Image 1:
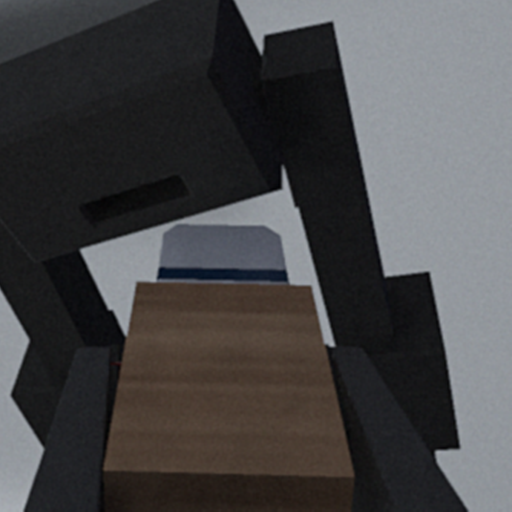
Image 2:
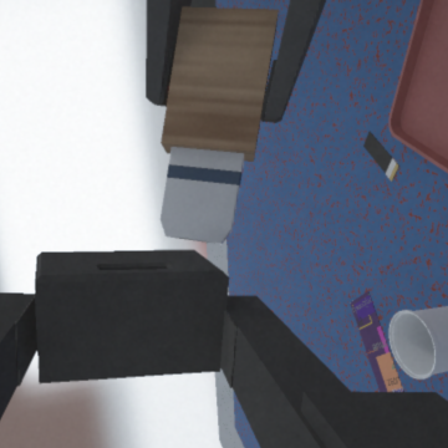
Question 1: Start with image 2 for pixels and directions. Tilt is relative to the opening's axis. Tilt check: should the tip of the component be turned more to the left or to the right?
right
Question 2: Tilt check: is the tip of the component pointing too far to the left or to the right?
left
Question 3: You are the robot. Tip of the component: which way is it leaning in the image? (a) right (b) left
b
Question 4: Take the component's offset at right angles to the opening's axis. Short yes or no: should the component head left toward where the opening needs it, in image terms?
Yes
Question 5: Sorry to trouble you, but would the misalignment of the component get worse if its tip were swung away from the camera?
No
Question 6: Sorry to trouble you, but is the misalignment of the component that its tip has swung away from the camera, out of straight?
No
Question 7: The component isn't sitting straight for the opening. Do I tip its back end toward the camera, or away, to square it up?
Toward
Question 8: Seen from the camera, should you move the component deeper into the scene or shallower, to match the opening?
Deeper
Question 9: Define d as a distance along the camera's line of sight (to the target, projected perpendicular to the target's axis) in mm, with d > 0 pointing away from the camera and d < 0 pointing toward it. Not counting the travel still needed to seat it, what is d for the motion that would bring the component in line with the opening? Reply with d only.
1.8
